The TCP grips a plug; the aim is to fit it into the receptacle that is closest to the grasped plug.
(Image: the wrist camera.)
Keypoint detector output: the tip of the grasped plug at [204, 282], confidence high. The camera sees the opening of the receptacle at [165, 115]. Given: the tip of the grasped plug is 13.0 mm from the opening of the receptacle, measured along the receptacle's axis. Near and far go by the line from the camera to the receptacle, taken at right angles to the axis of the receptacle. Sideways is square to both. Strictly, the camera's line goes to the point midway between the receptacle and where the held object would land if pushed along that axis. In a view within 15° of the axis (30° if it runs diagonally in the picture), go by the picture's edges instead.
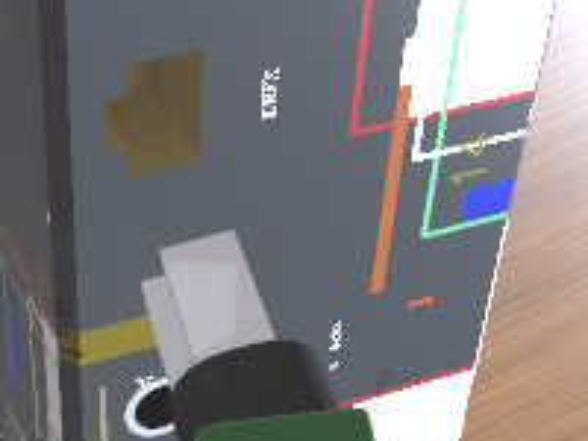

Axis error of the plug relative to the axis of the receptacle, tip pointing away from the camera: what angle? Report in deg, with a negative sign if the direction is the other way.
-1.0
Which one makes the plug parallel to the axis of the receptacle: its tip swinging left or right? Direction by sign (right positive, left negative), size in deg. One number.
-10.7
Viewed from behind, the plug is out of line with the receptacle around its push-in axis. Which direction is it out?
Counterclockwise
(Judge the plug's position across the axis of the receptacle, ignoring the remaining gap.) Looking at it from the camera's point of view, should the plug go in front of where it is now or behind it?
front
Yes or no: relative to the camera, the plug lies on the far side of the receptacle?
Yes
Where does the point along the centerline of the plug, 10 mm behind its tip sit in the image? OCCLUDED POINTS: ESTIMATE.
[233, 367]
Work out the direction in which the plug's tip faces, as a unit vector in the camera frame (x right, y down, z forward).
[-0.21, -0.68, 0.70]
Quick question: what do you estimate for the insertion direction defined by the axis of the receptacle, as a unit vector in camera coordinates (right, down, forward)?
[-0.36, -0.57, 0.74]
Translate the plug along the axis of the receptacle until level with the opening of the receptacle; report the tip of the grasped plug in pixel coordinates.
[150, 200]
